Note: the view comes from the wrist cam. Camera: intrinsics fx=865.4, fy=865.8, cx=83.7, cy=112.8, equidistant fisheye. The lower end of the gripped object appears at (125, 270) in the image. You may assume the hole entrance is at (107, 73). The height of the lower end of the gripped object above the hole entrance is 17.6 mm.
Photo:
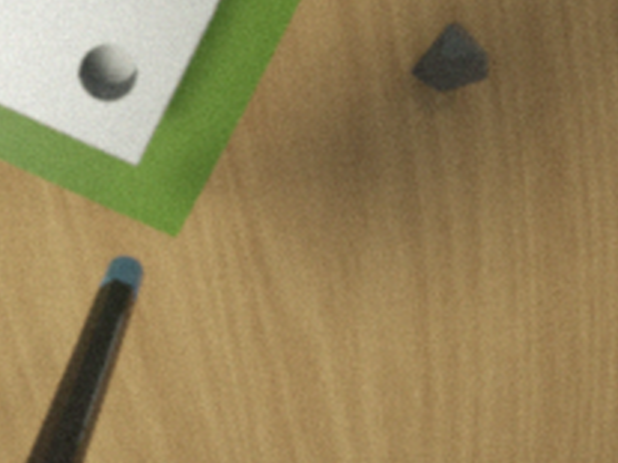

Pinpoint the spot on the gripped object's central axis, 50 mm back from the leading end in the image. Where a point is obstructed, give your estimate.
(85, 380)
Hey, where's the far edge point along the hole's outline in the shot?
(106, 102)
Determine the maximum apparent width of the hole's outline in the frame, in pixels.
60 px
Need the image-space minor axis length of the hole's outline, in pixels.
59 px
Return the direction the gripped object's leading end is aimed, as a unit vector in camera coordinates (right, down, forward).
[0.20, -0.26, 0.94]
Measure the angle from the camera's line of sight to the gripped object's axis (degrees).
27°
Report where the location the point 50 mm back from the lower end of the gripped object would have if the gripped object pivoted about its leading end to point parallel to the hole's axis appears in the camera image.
(123, 381)
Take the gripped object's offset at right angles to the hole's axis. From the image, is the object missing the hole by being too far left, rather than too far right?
No
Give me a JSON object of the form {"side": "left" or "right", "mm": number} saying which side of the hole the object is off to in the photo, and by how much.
{"side": "right", "mm": 6.7}
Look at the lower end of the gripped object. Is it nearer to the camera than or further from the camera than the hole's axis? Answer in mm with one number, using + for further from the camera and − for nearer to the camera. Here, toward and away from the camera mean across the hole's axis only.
+45.1
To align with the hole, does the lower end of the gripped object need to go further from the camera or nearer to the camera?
Nearer
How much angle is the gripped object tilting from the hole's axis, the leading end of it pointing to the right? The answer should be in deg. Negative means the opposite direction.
+8
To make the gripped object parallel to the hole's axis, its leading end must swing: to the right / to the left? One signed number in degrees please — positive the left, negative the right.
+8
